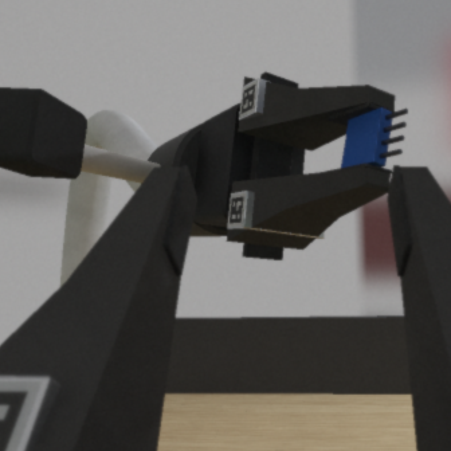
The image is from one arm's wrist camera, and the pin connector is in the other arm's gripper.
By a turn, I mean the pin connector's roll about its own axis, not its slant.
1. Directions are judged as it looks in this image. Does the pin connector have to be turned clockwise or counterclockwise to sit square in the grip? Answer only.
counterclockwise
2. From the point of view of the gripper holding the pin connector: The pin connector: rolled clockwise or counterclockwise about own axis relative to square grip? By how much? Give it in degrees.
counterclockwise, 6°
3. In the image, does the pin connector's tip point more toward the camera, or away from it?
toward
